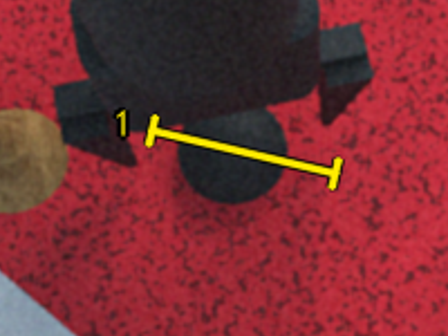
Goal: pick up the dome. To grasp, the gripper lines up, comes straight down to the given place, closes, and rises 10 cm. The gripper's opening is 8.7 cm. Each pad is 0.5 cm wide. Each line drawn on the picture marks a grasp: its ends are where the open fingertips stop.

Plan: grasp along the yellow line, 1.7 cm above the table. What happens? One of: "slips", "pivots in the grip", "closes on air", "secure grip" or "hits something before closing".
slips
